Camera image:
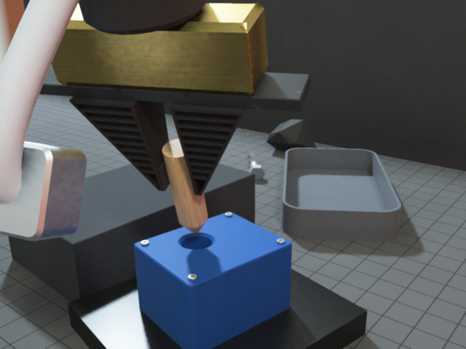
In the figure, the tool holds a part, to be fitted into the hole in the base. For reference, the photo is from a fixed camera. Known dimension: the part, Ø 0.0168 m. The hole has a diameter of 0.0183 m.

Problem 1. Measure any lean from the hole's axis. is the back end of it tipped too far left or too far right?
left

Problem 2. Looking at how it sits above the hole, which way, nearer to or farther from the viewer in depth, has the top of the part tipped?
Toward the viewer

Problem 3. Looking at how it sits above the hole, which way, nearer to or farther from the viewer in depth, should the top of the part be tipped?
Away from the viewer
